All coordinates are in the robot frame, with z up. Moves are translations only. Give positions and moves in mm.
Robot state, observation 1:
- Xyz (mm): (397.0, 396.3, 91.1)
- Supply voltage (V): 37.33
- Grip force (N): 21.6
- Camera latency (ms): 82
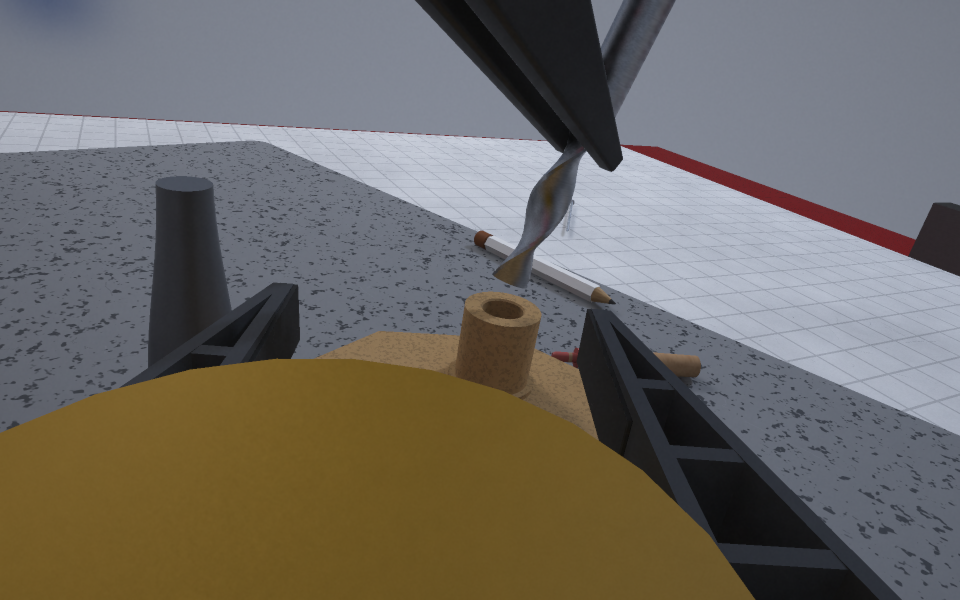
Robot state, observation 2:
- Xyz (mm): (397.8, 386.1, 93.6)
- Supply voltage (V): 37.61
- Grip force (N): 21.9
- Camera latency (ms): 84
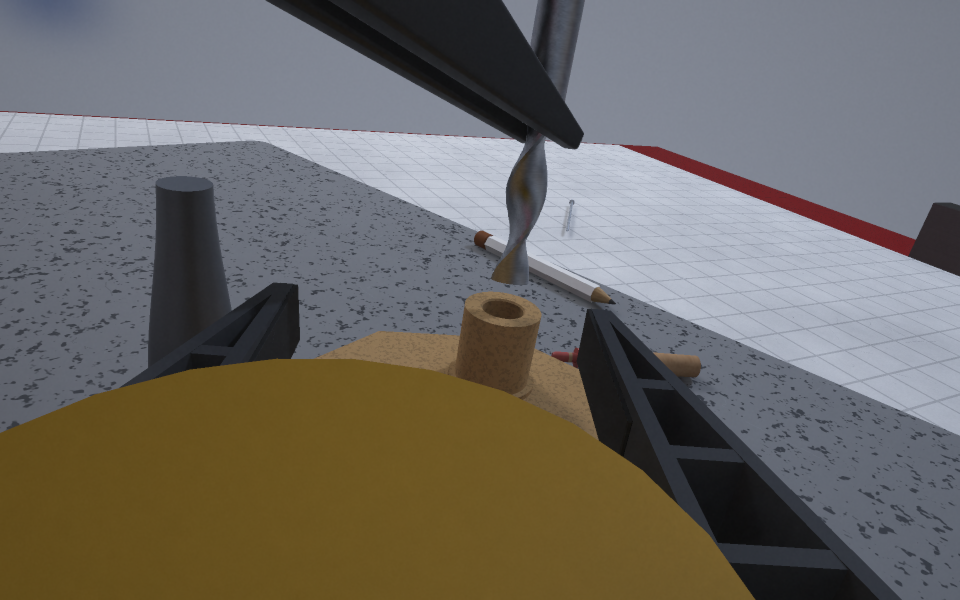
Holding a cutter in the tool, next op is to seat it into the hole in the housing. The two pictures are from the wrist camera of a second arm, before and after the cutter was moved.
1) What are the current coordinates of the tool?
(397.8, 386.1, 93.6)
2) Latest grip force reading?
21.9 N
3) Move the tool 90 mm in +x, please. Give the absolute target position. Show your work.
Now at (397.8, 386.1, 93.6)
Move by (90.0, 0.0, 0.0)
x: 397.8 + 90.0 = 487.8
y: 386.1 + 0.0 = 386.1
z: 93.6 + 0.0 = 93.6
=> (487.8, 386.1, 93.6)
